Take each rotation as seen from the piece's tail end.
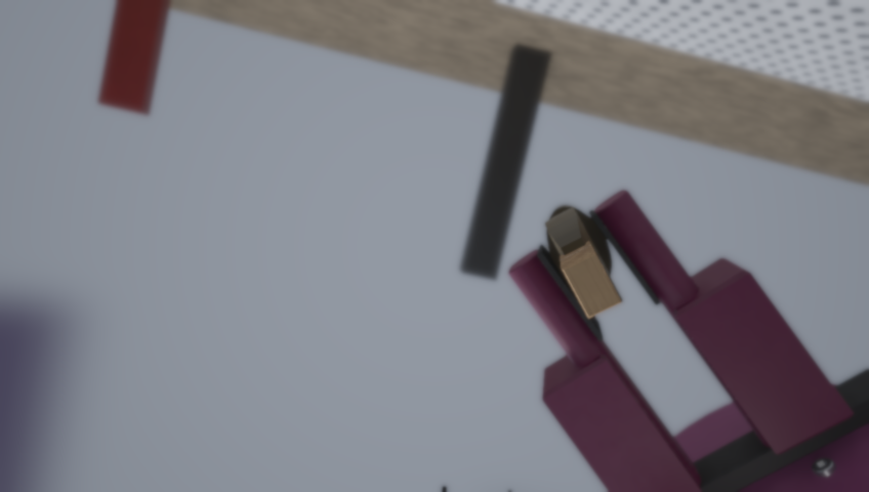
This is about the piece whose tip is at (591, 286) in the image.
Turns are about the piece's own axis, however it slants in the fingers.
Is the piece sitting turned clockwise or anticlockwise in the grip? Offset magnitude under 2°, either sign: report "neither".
Anticlockwise

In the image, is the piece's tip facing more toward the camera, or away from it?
Toward

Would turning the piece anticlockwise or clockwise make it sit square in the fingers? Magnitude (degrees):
7° clockwise
